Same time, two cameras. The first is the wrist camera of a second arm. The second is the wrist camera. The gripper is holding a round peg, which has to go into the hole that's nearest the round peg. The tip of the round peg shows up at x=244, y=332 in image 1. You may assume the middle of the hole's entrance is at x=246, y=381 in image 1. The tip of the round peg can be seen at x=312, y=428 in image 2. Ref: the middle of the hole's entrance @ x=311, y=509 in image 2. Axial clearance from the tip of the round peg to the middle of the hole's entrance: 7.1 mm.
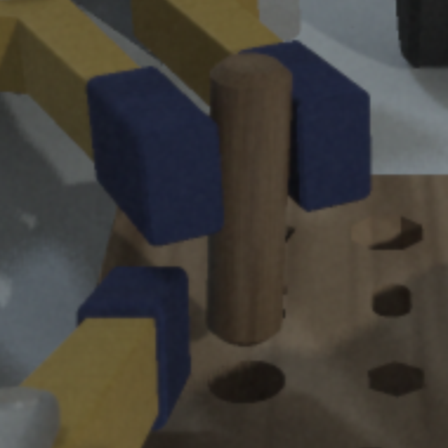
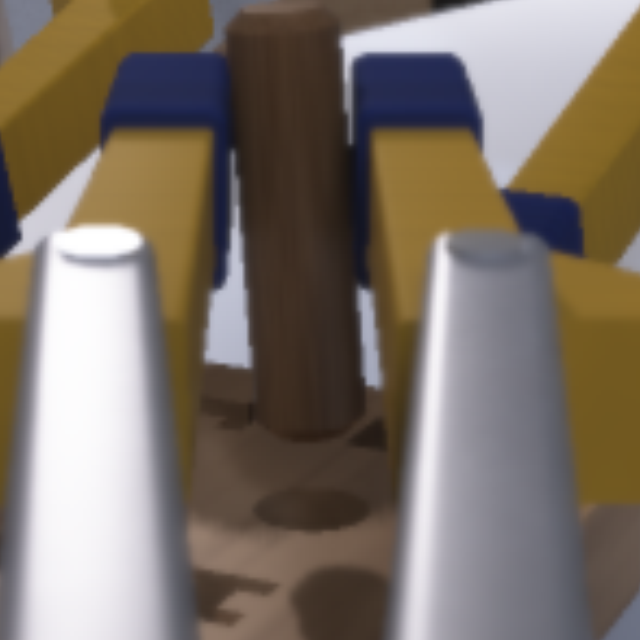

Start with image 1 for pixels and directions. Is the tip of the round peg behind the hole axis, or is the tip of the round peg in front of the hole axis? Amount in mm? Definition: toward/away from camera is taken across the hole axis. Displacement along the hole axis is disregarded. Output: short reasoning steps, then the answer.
Image 1: lower end at x=244, y=332, hole at x=246, y=381
Image 2: lower end at x=312, y=428, hole at x=311, y=509
Let g be the gap along the axis, d the offset away from image 1's camera, and s the offset to the right in image 1
s ≈ 0.0 mm
In image 1 it looks 5.9 mm out along the axis: 0.83 g + 0.55 d = 5.9
In image 2 it looks 6.6 mm out along the axis: 0.93 g - 0.35 d + 0.13 s = 6.6
Solving: g = 7.1 mm, d = 0.0 mm
So: 0.0 mm
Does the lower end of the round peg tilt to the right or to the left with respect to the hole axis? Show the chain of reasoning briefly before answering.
Lower end at x=244, y=332
30 mm back along its center line: x=250, y=103
If it were straight, that would be at x=232, y=105
The difference has a component of 18.3 px to the right
At about 8.96 px/mm, that's 18.3 / 8.96 = 2.0 mm
Its top leans asin(2.0 / 30) = 4° that way, so its lower end points to the left
So: left
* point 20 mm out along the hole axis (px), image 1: x=239, y=239
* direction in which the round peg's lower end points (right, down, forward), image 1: [-0.07, 0.88, 0.47]
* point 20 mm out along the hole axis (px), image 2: x=312, y=276
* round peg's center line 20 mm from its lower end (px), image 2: x=294, y=190
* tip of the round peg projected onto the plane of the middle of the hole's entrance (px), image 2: x=311, y=509
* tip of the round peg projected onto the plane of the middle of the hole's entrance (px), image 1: x=246, y=381
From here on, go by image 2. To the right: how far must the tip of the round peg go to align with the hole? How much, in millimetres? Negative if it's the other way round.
0.0
